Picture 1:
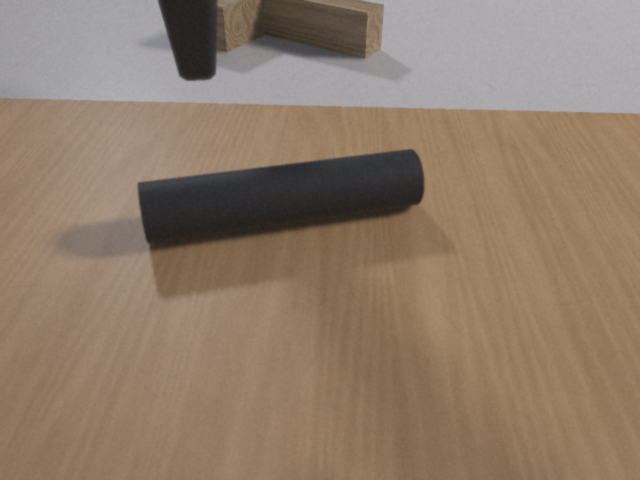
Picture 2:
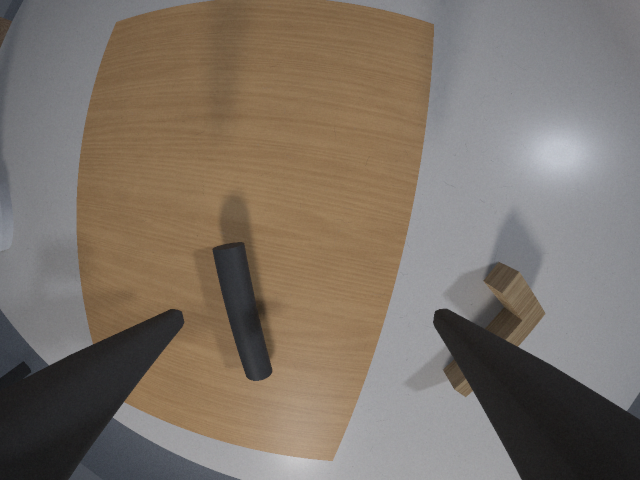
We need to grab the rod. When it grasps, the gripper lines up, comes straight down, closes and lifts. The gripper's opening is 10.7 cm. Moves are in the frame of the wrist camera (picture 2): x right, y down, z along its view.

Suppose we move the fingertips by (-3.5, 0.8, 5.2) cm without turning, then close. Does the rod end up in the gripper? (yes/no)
yes

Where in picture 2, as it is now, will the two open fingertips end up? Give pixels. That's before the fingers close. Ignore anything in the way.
(177, 303) and (340, 308)

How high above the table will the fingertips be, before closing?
0.6 cm
